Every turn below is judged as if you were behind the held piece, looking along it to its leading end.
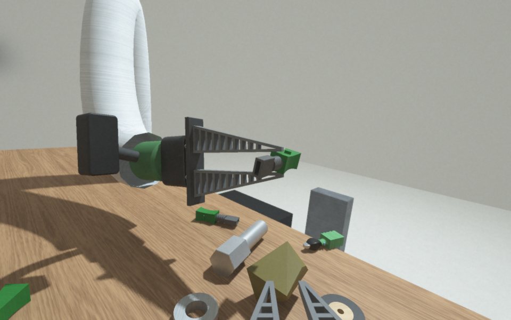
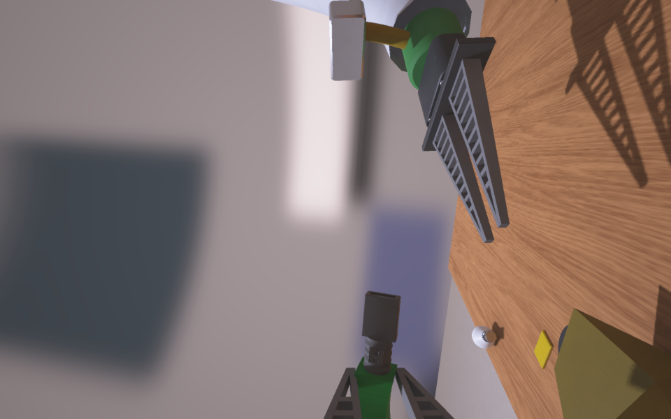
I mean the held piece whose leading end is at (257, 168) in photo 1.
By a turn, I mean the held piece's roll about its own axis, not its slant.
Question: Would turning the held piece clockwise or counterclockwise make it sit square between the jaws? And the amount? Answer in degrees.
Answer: Clockwise, 18°
